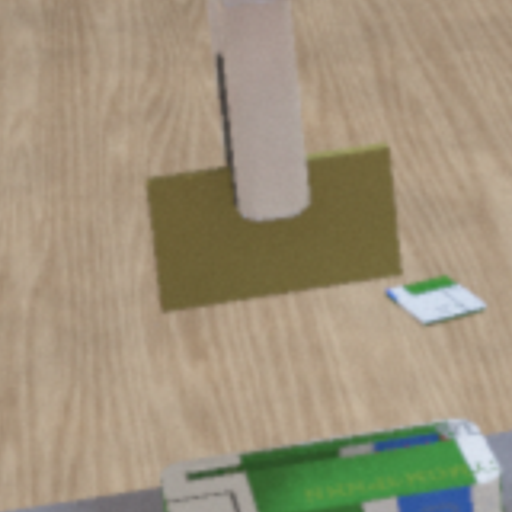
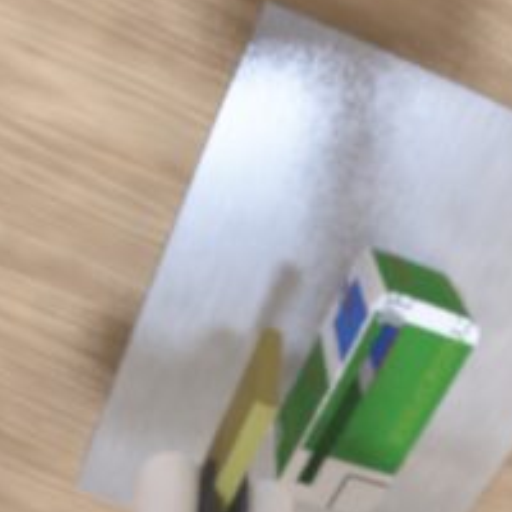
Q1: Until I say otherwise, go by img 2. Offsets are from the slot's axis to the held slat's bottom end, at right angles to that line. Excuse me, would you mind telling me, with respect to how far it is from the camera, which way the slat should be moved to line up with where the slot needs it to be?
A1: Farther from the camera
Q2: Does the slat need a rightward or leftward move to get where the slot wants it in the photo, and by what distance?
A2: Rightward, 34 mm
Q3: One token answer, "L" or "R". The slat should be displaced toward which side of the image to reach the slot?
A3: R
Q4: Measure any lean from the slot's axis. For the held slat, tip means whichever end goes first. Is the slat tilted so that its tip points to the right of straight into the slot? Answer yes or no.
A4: yes
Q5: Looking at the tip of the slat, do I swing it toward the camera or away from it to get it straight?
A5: Toward
